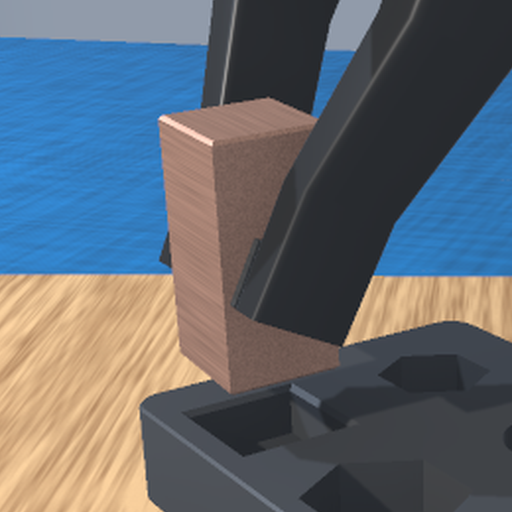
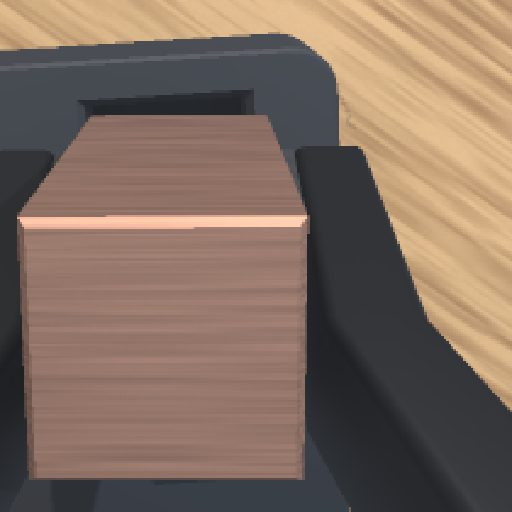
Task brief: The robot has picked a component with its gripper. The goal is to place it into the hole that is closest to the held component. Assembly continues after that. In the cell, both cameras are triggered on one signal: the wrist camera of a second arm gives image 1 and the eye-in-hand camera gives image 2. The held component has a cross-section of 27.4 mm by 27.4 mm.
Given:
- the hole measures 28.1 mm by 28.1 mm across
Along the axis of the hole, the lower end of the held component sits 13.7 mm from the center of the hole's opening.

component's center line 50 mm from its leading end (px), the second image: [166, 327]
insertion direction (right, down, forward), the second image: [-0.02, -0.21, 0.98]
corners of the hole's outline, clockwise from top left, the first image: [188, 412], [290, 386], [351, 423], [245, 453]
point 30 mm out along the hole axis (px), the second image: [169, 238]
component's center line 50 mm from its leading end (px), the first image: [244, 148]
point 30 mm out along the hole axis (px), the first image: [262, 296]
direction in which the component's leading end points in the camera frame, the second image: [0.01, -0.18, 0.98]
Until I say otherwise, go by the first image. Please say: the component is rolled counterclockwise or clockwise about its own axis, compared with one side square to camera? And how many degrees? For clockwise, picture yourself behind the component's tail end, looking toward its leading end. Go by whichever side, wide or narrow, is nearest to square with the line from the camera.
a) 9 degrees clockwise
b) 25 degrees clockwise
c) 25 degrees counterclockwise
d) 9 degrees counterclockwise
c
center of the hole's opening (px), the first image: [268, 418]
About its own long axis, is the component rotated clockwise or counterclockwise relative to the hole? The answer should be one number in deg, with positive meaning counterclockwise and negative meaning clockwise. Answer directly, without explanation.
-3
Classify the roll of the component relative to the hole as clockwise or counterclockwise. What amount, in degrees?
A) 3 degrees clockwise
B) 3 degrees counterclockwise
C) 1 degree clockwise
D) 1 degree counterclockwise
A
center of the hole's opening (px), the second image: [170, 180]
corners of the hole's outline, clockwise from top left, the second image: [83, 107], [245, 97], [253, 250], [97, 260]
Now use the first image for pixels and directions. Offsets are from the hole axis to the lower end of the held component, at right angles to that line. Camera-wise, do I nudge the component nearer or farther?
nearer
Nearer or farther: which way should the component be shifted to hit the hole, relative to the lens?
Nearer
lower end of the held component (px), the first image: [258, 362]
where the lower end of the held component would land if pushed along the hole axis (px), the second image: [179, 175]
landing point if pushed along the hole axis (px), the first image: [262, 416]
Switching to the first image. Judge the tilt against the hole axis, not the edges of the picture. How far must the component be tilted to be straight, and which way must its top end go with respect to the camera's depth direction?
2 degrees, top end away from the camera
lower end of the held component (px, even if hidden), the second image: [180, 197]
